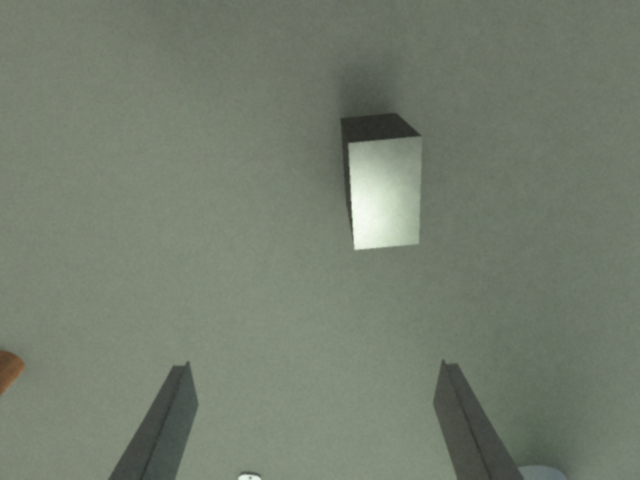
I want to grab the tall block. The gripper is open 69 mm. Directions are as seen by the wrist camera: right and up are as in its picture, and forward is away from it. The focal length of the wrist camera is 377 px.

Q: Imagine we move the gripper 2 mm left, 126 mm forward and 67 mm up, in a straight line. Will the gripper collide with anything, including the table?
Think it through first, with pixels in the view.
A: Path of the gripper's tip: [316, 382] to [315, 198]
Height above the table: 159 mm to 16 mm
After 97 mm, a finger hits the tall block at [382, 245].
Answer: Yes.

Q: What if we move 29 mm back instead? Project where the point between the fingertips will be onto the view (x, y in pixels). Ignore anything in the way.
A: [314, 434]

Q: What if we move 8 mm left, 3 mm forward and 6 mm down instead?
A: [289, 398]

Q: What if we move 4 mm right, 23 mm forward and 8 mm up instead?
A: [326, 335]

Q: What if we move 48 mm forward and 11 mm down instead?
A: [317, 366]

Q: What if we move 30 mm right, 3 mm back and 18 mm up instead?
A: [426, 322]

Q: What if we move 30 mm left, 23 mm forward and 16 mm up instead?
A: [229, 309]
